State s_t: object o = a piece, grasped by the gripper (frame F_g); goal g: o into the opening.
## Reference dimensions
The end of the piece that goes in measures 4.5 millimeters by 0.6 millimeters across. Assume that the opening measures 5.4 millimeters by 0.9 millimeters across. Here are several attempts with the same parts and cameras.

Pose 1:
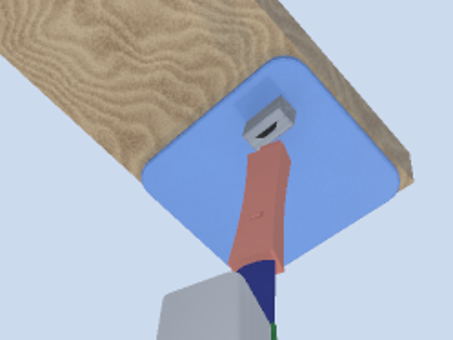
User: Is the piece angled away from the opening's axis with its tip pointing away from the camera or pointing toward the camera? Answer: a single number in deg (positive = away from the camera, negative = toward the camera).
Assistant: 2
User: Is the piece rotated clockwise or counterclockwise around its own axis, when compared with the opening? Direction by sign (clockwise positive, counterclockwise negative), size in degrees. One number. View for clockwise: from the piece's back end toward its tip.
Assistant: 19
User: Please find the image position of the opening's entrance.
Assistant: (267, 131)
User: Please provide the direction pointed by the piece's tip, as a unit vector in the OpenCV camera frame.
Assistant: [0.09, -0.55, 0.83]
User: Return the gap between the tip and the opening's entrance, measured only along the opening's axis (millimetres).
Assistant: 6.4 mm

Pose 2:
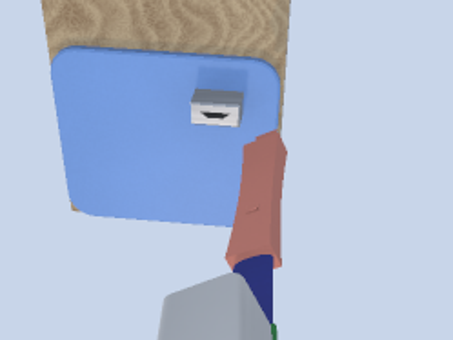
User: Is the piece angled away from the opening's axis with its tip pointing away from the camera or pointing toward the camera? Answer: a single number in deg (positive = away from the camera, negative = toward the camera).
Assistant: 1
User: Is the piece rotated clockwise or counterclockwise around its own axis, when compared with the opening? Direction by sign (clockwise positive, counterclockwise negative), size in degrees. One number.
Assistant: -26
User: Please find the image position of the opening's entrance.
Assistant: (215, 115)
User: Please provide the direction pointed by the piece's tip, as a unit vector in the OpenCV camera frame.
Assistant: [0.08, -0.58, 0.81]
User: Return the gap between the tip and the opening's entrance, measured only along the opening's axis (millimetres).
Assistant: 5.6 mm

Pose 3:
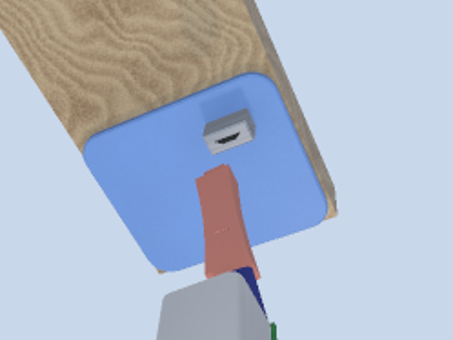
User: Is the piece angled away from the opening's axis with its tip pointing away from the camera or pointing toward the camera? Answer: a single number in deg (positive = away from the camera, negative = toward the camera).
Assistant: 8
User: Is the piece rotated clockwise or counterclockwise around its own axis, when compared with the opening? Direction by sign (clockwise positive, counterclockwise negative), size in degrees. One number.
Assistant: 0
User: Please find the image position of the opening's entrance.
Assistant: (228, 139)
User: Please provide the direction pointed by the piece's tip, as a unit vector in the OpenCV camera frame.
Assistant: [-0.11, -0.47, 0.88]
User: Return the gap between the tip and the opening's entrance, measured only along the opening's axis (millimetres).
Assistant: 11.3 mm

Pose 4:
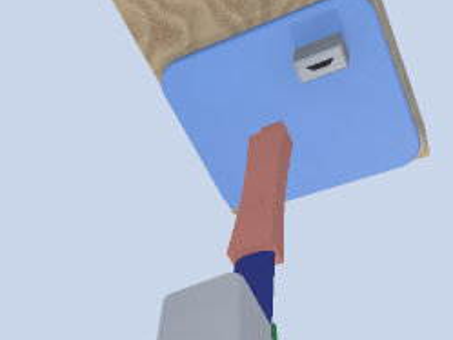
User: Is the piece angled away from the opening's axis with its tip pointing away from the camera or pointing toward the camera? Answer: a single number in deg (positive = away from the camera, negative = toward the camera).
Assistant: 1
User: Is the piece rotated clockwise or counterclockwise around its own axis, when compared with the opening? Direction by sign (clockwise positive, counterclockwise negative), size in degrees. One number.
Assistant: 1
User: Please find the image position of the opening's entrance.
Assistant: (320, 65)
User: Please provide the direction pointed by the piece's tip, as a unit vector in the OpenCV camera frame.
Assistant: [0.10, -0.60, 0.79]
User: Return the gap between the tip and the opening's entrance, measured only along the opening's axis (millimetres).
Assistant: 10.9 mm

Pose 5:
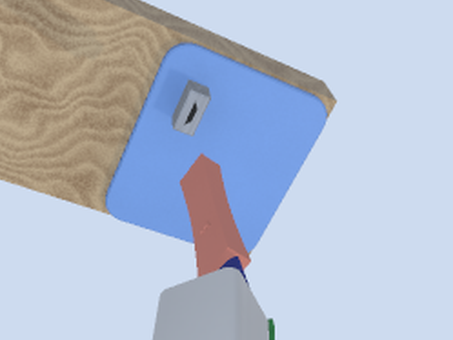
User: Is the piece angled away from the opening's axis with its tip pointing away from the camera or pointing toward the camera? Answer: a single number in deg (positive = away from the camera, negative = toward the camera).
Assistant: 3
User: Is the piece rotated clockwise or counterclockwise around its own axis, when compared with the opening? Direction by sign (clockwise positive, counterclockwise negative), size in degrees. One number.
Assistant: 13
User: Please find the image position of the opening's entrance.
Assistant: (192, 114)
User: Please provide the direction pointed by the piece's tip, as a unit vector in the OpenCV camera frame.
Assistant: [-0.16, -0.49, 0.86]
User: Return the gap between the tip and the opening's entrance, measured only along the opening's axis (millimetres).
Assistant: 19.8 mm

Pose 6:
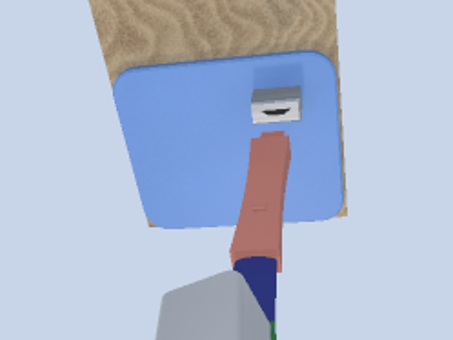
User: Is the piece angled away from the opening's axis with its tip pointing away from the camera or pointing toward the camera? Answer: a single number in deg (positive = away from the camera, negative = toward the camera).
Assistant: 0
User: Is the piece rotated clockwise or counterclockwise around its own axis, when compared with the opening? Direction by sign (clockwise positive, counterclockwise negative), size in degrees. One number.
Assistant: 0
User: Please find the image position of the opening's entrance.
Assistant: (276, 112)
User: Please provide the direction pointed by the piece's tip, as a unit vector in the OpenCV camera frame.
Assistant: [0.10, -0.58, 0.81]
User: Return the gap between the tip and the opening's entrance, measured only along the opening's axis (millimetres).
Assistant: 8.9 mm
